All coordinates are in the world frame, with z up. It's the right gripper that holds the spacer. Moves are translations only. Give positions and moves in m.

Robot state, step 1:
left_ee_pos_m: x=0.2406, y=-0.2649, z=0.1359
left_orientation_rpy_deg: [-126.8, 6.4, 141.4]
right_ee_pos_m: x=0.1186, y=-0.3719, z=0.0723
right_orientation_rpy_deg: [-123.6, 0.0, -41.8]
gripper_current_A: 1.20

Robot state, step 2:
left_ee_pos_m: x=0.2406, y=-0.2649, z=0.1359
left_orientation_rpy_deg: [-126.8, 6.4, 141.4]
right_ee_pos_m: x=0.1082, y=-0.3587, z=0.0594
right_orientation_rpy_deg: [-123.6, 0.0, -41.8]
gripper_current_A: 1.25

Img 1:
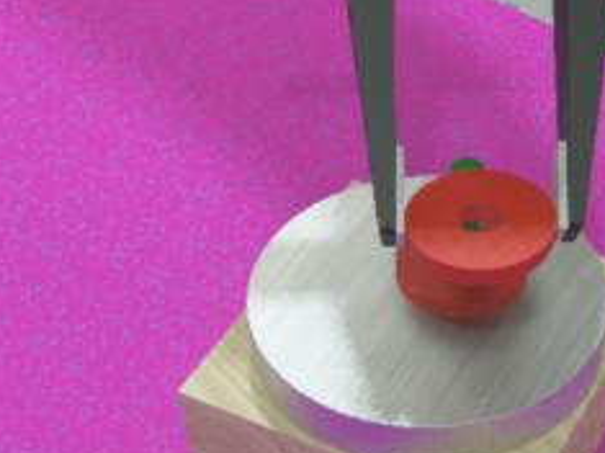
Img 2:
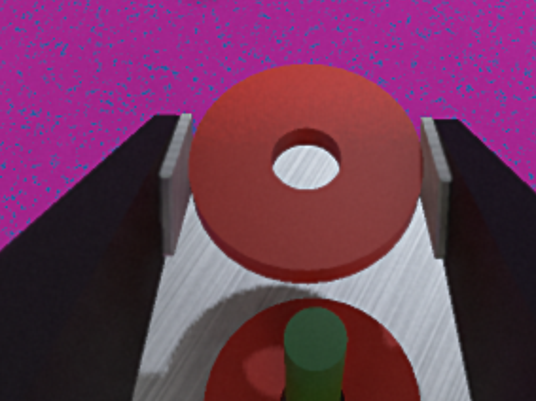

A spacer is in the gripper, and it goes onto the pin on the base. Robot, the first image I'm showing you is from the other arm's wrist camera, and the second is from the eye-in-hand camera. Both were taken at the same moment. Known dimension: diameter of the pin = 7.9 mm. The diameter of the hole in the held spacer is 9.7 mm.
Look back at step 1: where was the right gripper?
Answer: x=0.1186, y=-0.3719, z=0.0723
